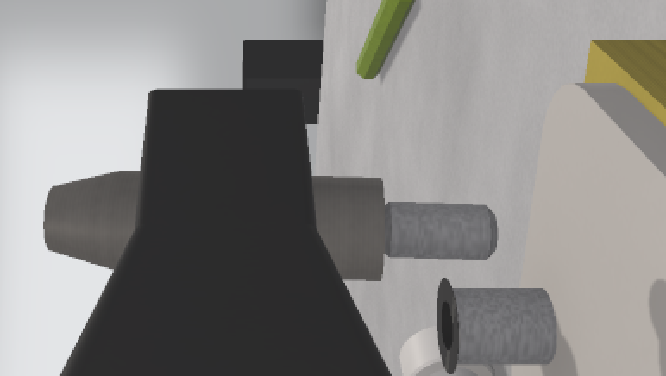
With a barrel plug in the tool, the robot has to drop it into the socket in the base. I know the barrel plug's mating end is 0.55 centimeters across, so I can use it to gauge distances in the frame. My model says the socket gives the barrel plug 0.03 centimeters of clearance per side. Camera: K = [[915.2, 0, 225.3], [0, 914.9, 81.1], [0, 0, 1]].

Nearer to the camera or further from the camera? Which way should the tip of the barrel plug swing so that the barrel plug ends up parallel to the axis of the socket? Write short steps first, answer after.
If it were straight, the barrel plug would be seen about 74° from end-on
It's seen about 79° from end-on
Its back end leans 79 - 74 = 5° further from the camera, so its tip points nearer to the camera
=> further
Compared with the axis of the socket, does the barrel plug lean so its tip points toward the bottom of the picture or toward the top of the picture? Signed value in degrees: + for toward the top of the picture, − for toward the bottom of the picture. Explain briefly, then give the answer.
Tip at [493, 232]
30 mm back along its center line: [191, 222]
If it were straight, that would be at [188, 232]
The difference has a component of 11.5 px toward the top of the picture
At about 10.12 px/mm, that's 11.5 / 10.12 = 1.1 mm
Its back end leans asin(1.1 / 30) = 2° that way, so its tip points toward the bottom of the picture
=> -2
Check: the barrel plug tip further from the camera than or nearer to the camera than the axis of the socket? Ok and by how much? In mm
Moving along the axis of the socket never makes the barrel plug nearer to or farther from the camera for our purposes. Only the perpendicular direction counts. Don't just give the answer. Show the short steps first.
Tip at [493, 232], socket at [447, 325]
Gap along the axis ≈ 1.3 mm
Pushed straight in, it lands at [506, 232]
Its miss has a component of 63.7 px nearer to the camera
Scale that way ≈ 2.37 px/mm
Offset = 63.7 / 2.37 = 26.9 mm
=> nearer, 26.9 mm
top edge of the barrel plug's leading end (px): [493, 213]
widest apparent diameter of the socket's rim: 50 px
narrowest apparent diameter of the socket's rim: 11 px
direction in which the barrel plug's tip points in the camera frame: [1.00, 0.02, -0.09]
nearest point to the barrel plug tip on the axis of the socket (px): [437, 325]
